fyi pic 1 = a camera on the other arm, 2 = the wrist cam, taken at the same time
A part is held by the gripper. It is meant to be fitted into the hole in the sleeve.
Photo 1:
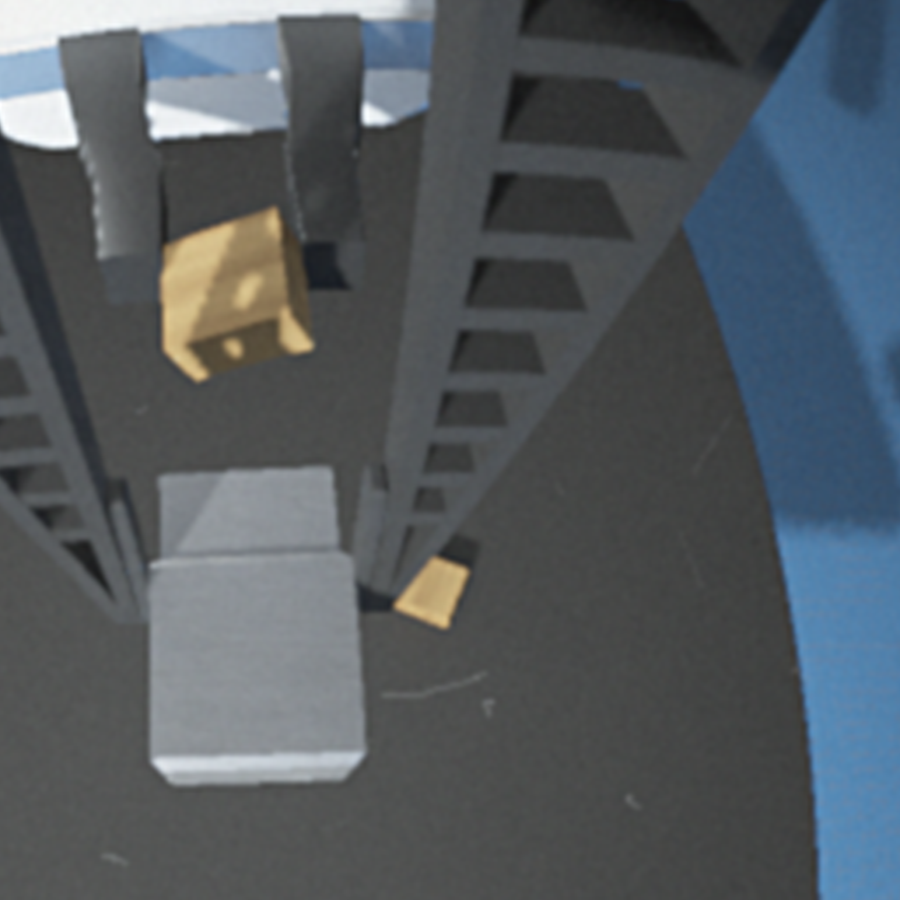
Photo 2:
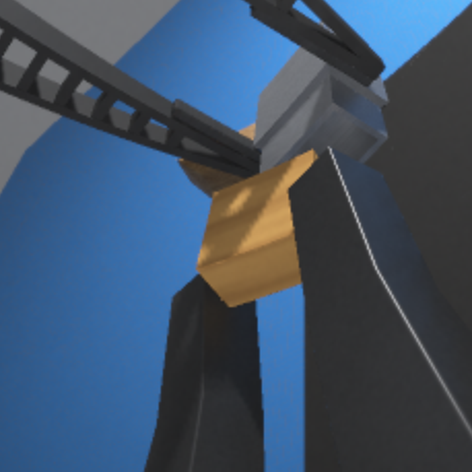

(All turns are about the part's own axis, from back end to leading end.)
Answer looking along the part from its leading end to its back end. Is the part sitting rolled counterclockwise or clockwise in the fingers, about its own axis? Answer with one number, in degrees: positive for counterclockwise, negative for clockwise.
23
